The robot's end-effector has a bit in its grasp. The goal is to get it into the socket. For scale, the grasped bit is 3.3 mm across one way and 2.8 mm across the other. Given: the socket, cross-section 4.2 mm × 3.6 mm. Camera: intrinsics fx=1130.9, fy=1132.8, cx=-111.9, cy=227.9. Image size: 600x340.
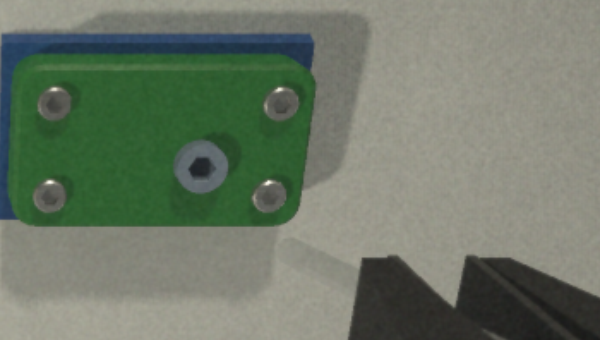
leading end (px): (285, 248)

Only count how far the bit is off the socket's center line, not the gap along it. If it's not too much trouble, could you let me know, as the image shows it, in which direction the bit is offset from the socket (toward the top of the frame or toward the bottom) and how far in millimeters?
Toward the top of the frame, 1.7 mm
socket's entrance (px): (202, 169)
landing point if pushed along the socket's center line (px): (206, 158)
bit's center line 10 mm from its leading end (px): (346, 279)
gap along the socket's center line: 35.8 mm

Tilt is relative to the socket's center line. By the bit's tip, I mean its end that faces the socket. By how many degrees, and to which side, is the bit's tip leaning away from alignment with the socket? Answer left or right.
22 degrees, left
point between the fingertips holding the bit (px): (416, 326)
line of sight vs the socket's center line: 24°
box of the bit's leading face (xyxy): [274, 237, 295, 260]
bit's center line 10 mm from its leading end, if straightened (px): (315, 282)

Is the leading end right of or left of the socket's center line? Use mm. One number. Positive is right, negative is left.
0.4

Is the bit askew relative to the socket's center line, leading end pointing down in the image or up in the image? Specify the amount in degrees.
down, 1°
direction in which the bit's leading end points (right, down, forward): [-0.37, -0.32, 0.87]
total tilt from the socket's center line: 22°
